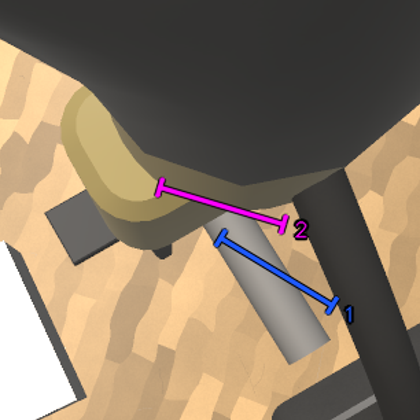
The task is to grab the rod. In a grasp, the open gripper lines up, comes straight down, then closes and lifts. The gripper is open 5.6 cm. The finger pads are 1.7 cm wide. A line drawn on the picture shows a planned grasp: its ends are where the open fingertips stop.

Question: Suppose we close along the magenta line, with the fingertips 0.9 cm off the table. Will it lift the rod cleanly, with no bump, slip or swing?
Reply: No
